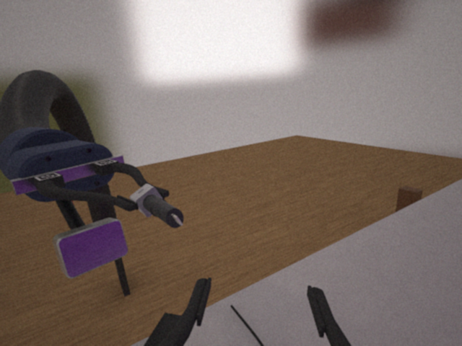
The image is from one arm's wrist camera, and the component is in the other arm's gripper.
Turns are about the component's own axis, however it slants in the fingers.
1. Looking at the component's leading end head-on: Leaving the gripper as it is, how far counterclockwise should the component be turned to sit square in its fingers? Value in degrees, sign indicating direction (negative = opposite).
-24
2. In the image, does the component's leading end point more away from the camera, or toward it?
Toward
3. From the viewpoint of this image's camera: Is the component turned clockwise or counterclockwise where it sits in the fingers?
Counterclockwise
